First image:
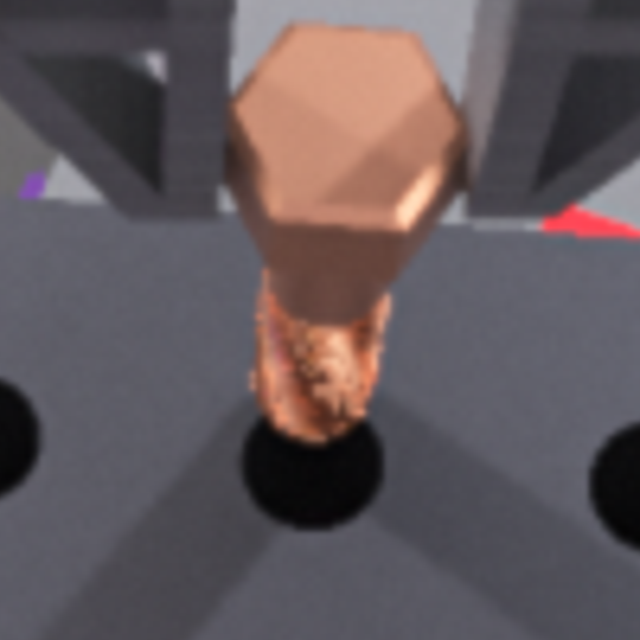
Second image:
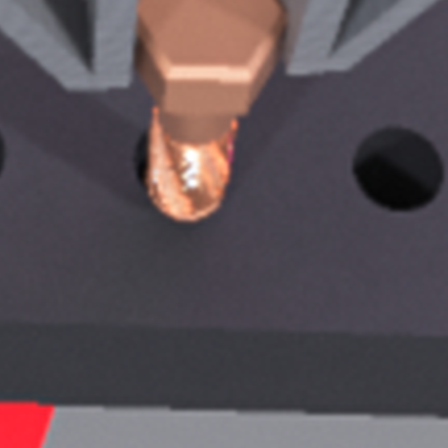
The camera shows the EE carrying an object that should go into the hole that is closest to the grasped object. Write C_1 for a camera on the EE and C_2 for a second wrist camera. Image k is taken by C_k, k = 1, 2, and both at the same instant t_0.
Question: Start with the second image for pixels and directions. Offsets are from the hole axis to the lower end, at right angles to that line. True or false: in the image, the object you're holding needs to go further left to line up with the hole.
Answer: True
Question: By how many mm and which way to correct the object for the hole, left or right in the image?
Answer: 1 mm left
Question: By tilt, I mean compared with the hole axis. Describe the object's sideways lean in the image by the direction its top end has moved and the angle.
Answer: Left, 3.0°
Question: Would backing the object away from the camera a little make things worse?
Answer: No
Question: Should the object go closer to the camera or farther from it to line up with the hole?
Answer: Farther
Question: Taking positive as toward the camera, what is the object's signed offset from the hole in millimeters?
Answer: +3 mm
